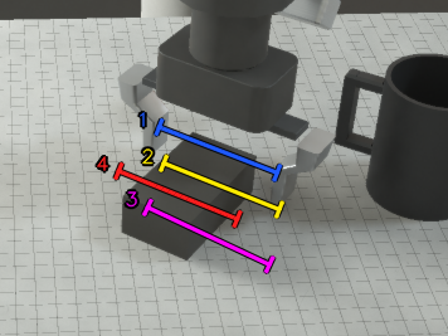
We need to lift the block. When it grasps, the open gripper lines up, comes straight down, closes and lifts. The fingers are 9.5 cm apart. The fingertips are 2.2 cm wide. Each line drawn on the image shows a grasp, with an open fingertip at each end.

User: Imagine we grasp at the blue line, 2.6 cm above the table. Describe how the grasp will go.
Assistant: It's held firmly, and lifts cleanly.
